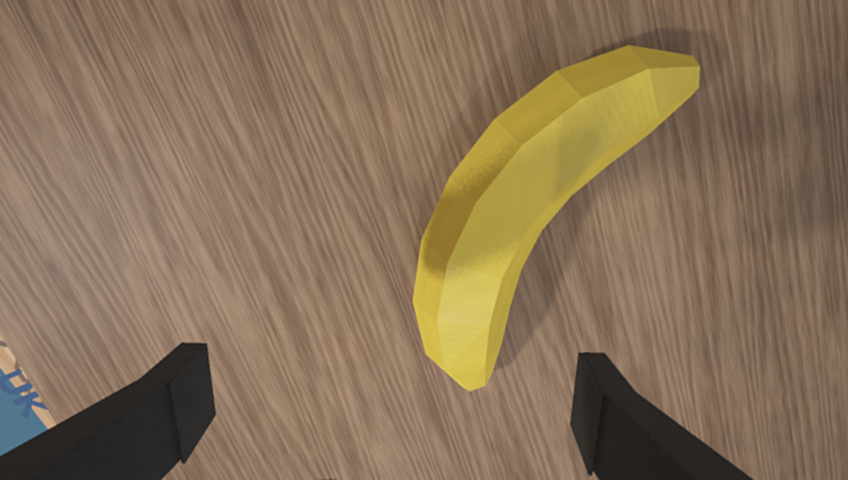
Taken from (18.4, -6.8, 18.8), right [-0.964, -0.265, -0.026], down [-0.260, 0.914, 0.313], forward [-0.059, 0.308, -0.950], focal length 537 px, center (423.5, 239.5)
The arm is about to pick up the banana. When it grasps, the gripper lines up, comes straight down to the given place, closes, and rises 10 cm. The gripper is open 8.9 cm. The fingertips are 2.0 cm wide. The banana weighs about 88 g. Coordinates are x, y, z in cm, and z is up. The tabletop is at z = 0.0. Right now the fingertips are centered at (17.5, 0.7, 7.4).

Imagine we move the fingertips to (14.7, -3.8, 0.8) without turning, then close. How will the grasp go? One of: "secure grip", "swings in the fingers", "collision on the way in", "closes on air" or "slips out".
secure grip
